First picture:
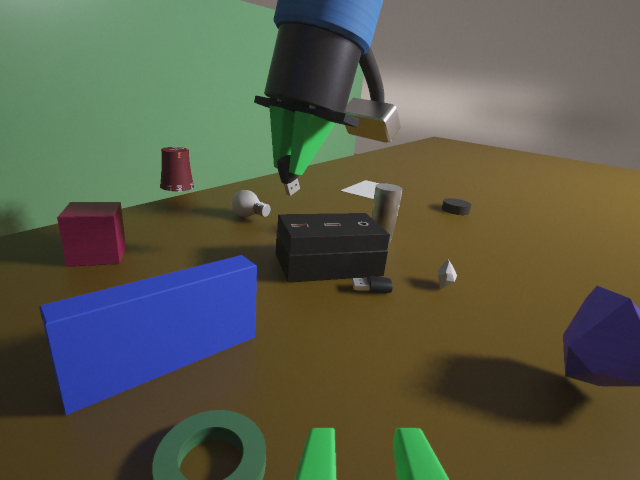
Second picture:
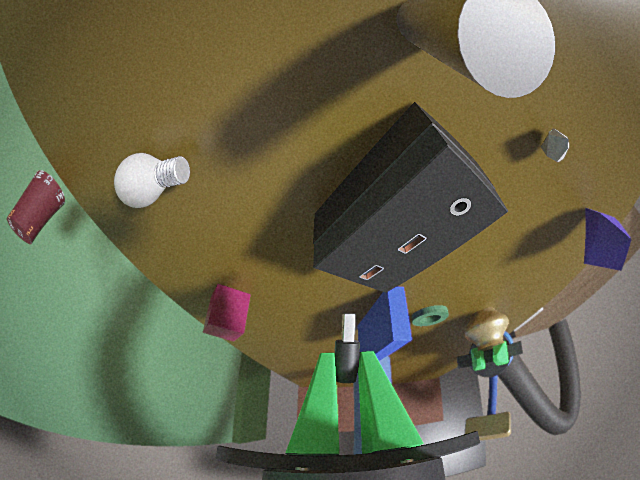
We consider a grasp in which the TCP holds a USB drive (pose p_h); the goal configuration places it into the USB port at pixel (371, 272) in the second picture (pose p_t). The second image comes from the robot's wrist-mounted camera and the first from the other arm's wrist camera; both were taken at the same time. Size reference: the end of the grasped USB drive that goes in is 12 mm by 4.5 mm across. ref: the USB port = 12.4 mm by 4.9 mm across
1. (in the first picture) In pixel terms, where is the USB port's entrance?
(299, 225)
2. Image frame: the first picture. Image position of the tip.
(293, 191)
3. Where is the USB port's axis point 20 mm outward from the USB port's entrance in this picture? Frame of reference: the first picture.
(301, 201)
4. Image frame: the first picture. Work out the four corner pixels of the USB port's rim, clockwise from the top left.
(291, 224), (306, 224), (308, 226), (293, 226)
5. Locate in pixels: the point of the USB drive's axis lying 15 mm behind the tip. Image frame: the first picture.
(289, 175)
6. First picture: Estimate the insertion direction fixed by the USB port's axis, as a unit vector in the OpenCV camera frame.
[-0.09, 0.91, 0.39]
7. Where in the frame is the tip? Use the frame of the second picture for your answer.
(348, 314)
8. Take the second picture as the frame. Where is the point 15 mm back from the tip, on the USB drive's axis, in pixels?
(347, 347)
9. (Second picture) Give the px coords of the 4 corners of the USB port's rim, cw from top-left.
(360, 276), (376, 265), (383, 268), (367, 279)
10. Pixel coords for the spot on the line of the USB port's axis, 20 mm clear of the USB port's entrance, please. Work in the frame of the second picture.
(375, 308)
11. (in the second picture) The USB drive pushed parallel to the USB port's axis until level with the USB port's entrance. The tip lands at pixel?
(346, 268)
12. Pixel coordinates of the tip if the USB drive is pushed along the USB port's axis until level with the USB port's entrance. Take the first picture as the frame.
(291, 219)
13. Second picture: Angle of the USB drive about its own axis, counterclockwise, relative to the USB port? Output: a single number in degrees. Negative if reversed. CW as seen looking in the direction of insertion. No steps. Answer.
+32
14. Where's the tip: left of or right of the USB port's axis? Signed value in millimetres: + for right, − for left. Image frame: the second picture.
-12.3
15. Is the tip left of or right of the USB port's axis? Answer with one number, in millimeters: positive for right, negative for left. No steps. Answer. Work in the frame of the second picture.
-12.3
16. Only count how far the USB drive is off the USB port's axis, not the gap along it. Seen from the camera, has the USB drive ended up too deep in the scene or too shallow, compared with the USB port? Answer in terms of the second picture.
Too shallow
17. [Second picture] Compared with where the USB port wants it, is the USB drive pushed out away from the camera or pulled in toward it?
Pulled in
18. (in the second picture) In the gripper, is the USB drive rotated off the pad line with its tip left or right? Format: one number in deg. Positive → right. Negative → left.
+3
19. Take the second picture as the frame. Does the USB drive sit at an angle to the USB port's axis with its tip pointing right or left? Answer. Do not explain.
right
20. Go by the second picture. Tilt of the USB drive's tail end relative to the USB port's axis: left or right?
left
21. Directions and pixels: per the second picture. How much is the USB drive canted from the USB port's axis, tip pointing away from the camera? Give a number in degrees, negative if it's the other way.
-21
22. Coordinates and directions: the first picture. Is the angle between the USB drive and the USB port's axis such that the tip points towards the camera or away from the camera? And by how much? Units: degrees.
15° away
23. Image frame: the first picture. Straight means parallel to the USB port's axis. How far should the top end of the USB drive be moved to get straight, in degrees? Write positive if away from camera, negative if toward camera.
+15°
